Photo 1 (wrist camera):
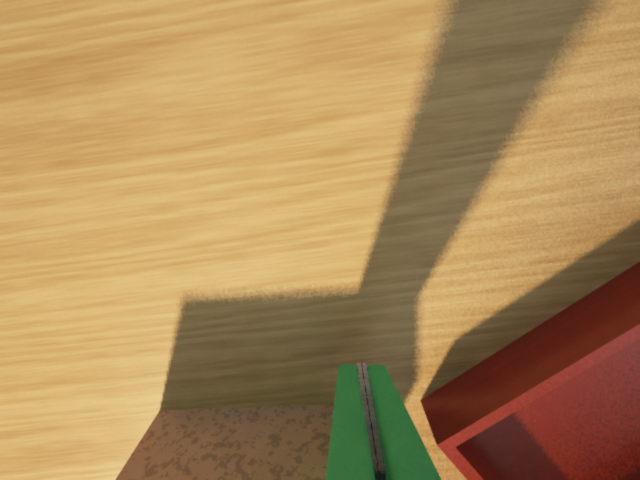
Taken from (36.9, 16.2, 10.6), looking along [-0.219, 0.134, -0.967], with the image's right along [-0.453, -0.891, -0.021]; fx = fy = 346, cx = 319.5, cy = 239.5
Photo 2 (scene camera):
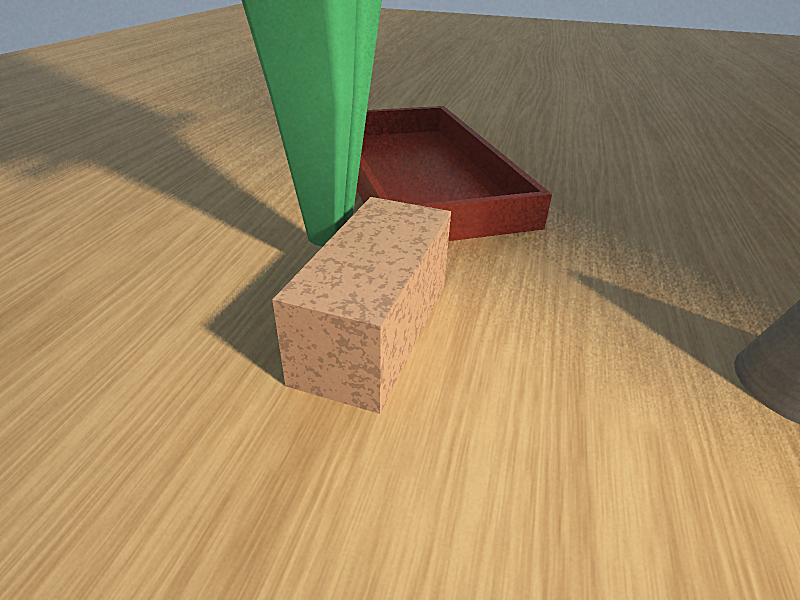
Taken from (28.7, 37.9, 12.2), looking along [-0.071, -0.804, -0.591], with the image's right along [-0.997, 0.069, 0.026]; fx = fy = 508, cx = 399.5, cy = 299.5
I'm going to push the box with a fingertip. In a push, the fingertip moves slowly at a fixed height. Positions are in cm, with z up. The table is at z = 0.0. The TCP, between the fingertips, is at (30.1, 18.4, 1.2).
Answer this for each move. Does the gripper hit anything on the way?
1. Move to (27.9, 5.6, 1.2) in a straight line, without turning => Yes
